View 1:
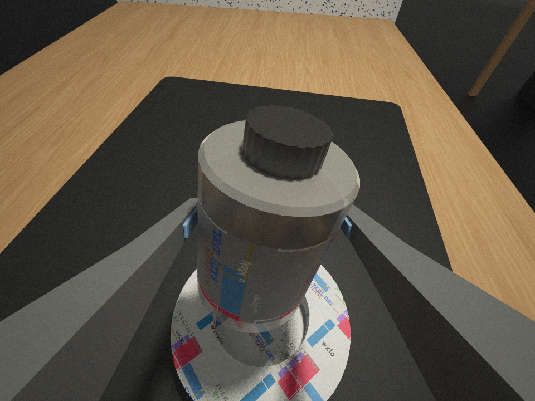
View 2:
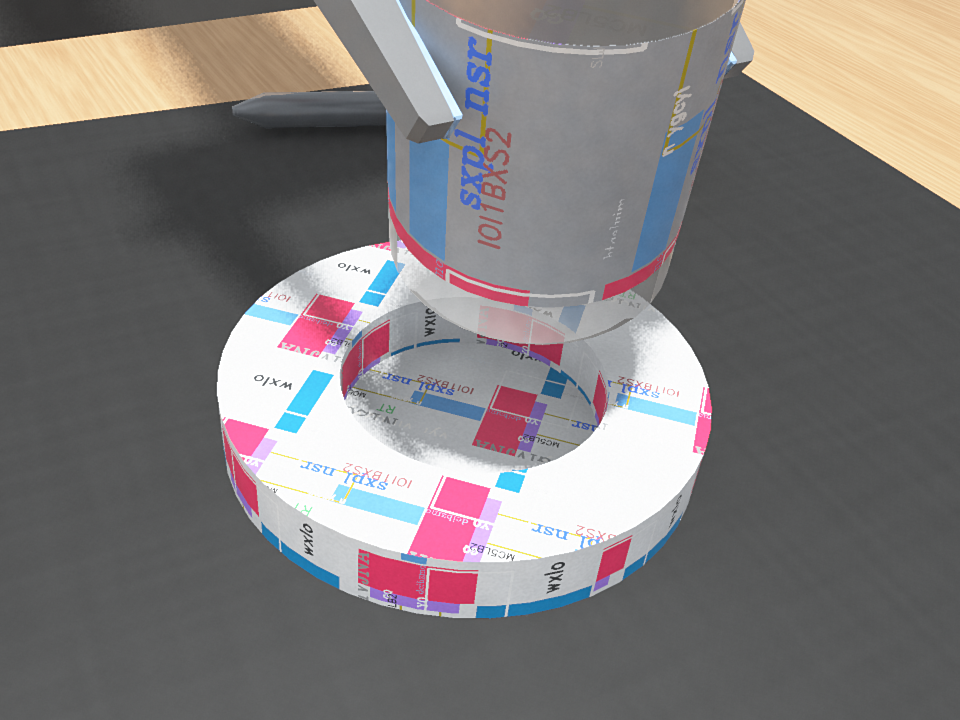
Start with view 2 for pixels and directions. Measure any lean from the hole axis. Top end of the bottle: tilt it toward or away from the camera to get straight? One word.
away
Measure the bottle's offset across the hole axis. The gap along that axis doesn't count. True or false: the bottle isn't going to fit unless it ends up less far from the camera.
True
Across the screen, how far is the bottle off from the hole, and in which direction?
8.5 mm to the right
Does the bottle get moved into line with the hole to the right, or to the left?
left
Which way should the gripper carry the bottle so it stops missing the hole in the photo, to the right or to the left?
It should carry it to the left.
